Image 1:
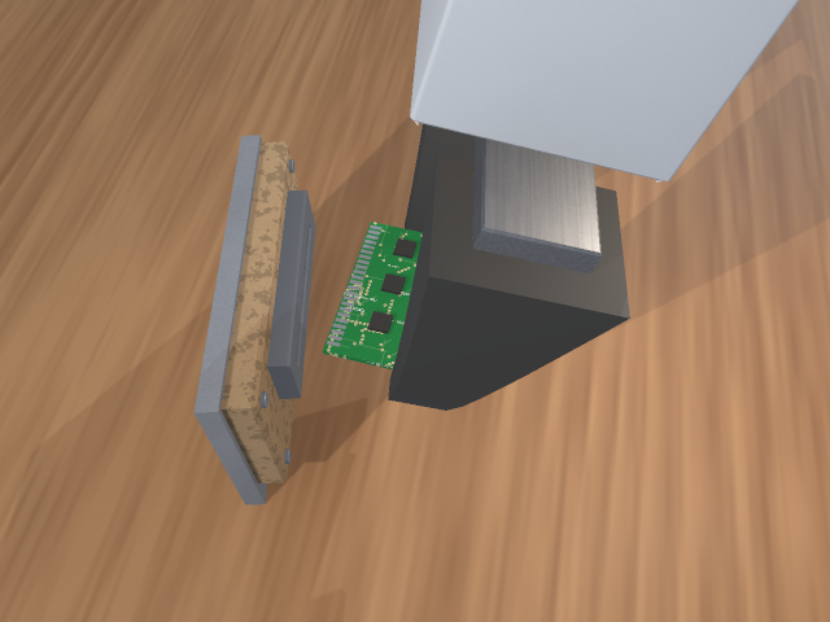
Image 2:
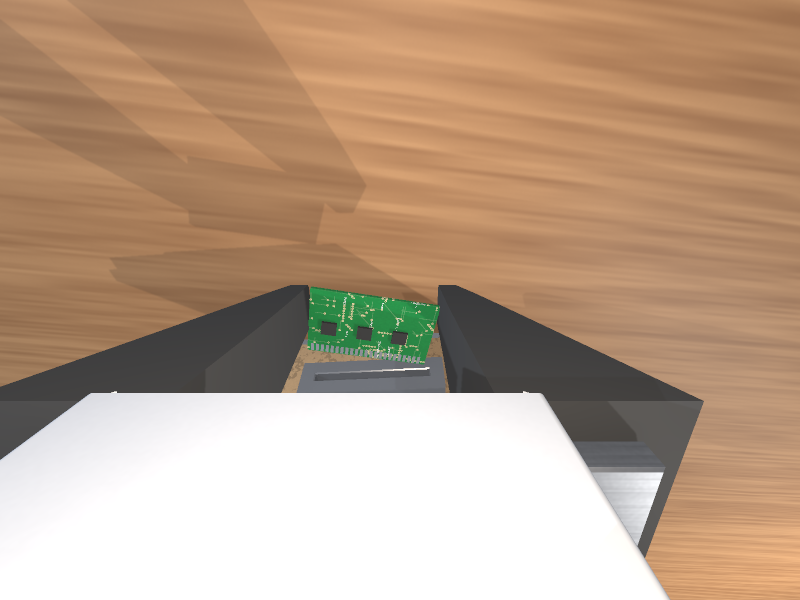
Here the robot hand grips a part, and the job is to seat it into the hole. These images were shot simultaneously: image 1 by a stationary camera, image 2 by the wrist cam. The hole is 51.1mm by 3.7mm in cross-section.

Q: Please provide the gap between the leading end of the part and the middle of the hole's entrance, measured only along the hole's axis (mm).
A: 13.0
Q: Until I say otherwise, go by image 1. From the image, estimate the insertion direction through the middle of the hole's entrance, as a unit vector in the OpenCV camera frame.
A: [-1.00, 0.04, 0.05]
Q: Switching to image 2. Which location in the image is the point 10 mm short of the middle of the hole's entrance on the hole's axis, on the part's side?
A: [368, 359]
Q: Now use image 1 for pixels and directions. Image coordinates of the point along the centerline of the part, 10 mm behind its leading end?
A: [381, 291]
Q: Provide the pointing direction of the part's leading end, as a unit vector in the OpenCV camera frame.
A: [-0.97, -0.22, 0.11]
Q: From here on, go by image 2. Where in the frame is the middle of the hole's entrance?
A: [371, 374]
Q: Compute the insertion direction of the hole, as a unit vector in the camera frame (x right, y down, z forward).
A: [0.07, 0.77, 0.63]
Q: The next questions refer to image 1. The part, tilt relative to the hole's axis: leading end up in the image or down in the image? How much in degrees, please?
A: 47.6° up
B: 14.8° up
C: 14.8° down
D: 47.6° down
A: B
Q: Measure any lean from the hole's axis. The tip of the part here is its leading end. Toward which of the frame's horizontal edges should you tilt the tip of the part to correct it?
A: Toward the bottom edge
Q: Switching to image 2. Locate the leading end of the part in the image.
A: [366, 356]
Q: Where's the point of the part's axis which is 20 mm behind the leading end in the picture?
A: [373, 318]
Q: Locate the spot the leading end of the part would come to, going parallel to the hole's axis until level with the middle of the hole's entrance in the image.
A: [370, 376]
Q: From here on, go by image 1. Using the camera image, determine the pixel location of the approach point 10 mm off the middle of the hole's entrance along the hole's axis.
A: [338, 287]
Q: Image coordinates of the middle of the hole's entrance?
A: [304, 288]
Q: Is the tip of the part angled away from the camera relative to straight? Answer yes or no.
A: yes
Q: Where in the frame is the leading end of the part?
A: [348, 283]
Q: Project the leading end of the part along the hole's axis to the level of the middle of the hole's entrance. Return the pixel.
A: [303, 285]
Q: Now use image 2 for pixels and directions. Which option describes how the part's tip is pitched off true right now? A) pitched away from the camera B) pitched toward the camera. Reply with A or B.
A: B
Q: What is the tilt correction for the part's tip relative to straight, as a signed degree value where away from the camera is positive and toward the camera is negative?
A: +2.9°
